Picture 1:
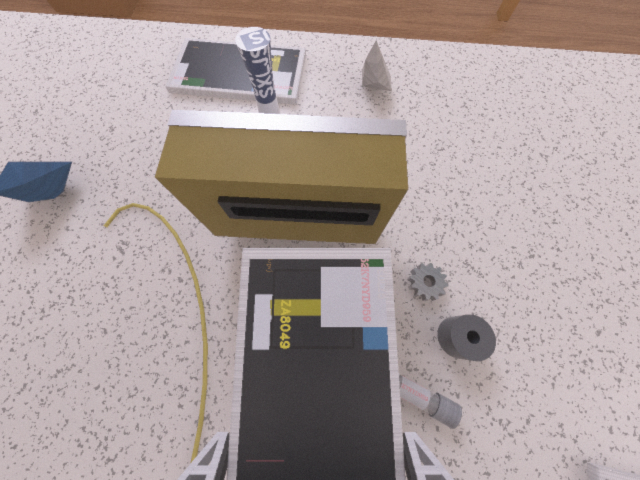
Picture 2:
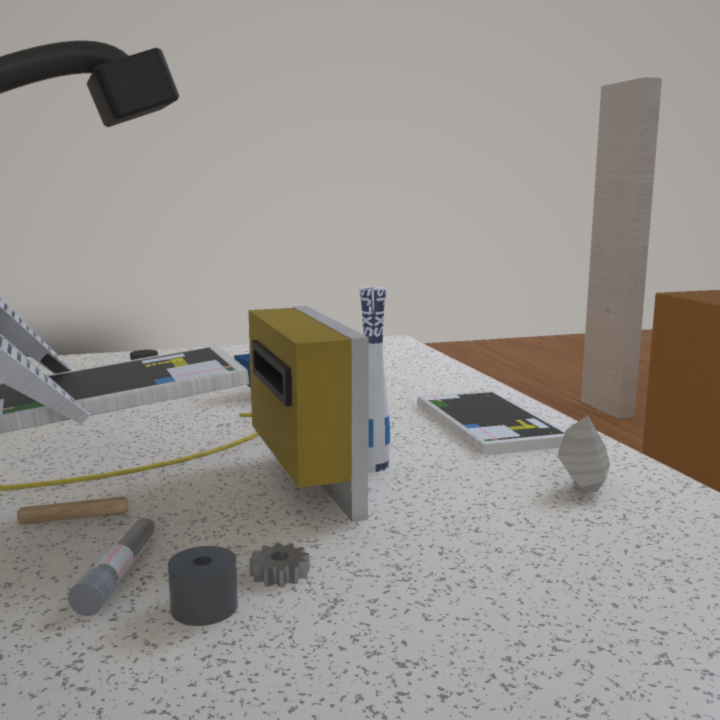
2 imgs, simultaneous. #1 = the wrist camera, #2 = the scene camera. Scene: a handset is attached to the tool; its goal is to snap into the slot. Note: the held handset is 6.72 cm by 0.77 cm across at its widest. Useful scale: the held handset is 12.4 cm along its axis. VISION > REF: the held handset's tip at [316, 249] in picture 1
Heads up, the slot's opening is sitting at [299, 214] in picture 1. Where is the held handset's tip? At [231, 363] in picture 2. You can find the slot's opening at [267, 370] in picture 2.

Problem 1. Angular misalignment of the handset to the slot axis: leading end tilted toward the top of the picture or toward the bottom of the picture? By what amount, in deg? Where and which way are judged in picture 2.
Up, 6°

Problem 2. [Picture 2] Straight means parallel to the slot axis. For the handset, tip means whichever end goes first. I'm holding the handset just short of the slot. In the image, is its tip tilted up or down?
Up

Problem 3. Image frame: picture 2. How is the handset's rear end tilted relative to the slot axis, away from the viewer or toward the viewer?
Toward

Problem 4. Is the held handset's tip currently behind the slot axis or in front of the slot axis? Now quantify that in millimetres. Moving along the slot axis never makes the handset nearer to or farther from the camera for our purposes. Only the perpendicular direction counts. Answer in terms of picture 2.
In front, 12 mm

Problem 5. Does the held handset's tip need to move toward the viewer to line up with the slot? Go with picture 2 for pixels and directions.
No

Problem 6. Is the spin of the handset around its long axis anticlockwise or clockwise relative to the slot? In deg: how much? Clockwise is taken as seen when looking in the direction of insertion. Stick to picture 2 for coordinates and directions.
0°

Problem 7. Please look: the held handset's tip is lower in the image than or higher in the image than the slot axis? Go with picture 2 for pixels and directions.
Higher

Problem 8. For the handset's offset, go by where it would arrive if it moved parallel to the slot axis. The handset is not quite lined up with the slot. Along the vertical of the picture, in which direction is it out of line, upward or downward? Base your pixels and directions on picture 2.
Upward

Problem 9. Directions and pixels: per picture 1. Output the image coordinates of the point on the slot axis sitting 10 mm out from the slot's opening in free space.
[298, 232]

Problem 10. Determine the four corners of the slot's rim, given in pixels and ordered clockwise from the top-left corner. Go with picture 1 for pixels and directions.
[228, 206], [370, 213], [366, 222], [235, 215]

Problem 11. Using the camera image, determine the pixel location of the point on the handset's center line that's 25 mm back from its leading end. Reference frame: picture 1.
[316, 305]

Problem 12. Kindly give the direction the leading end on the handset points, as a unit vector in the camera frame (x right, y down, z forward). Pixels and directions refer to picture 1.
[0.00, -0.97, 0.24]

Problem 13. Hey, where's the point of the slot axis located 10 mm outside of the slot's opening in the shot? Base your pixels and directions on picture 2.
[249, 372]

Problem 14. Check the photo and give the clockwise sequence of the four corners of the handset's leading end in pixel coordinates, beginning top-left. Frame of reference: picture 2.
[216, 344], [247, 369], [249, 384], [218, 357]

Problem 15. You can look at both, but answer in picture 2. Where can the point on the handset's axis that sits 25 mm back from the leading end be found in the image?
[184, 372]

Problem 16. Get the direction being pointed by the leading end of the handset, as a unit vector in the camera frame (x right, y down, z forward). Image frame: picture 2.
[0.92, -0.18, 0.36]

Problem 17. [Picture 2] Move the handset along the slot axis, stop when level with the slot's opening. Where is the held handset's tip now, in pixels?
[271, 360]

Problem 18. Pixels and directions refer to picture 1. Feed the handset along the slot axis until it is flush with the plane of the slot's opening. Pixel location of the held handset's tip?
[319, 208]

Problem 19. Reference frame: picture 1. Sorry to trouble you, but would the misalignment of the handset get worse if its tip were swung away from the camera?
No

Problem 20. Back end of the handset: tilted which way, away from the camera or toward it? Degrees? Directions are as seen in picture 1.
Away from the camera, 6°
